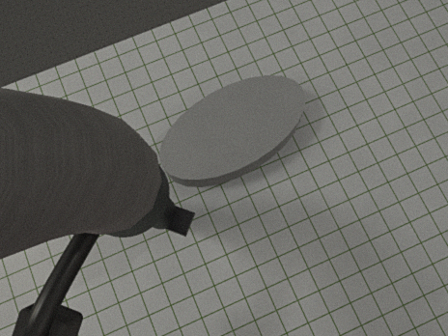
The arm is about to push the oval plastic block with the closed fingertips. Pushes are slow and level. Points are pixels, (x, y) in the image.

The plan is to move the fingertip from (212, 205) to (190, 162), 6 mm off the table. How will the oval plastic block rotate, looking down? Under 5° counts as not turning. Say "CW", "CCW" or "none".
CW

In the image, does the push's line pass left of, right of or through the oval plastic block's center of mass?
Left of it

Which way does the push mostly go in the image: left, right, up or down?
up
